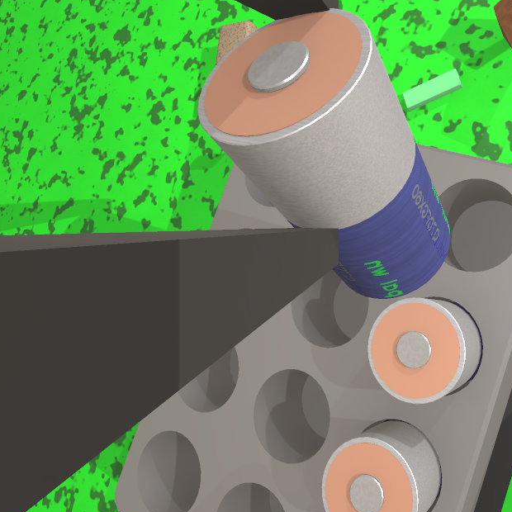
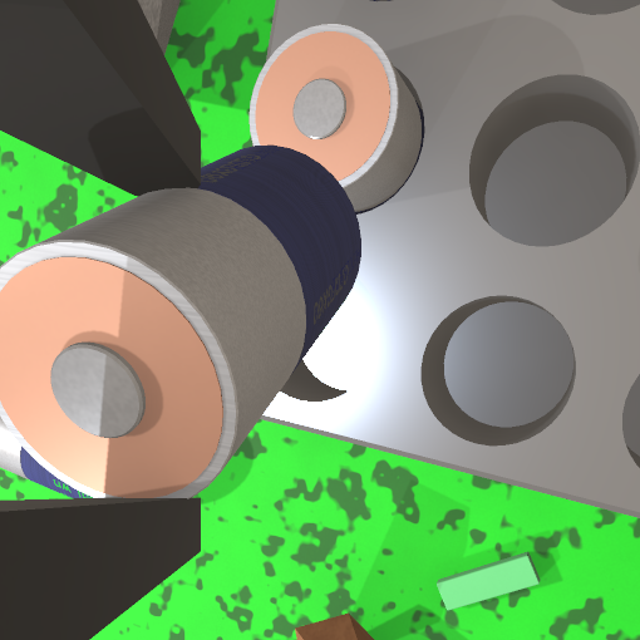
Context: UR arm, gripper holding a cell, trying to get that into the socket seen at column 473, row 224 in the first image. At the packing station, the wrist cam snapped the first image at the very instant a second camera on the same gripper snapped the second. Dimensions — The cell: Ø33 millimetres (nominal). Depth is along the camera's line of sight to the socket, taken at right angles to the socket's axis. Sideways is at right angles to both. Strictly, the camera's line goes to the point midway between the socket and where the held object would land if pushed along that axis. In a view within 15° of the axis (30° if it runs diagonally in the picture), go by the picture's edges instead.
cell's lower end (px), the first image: (391, 242)
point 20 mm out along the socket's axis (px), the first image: (461, 213)
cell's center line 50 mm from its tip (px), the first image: (309, 114)
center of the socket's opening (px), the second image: (312, 332)
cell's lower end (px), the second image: (272, 244)
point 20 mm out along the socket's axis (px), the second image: (285, 333)
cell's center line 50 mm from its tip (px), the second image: (145, 351)
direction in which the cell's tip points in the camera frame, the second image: [0.31, -0.53, 0.79]
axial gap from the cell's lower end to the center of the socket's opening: 53.5 mm
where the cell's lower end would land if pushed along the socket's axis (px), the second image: (351, 268)
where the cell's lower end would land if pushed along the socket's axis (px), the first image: (442, 263)

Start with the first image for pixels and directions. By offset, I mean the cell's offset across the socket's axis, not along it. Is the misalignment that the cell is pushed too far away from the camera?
Yes

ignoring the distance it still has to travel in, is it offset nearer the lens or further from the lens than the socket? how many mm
further from the lens, 2.3 mm

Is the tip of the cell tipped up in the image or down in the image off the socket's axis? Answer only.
down

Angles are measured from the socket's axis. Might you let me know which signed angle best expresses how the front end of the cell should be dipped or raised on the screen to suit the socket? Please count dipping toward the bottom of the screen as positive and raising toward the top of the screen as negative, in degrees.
-18°

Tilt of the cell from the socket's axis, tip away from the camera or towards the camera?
towards

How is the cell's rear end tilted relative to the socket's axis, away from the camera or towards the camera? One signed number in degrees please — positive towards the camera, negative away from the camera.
-11

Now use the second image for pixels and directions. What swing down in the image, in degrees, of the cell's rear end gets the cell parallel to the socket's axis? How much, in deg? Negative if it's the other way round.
-20

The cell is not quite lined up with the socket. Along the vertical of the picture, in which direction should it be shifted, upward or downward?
Downward

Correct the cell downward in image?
Yes
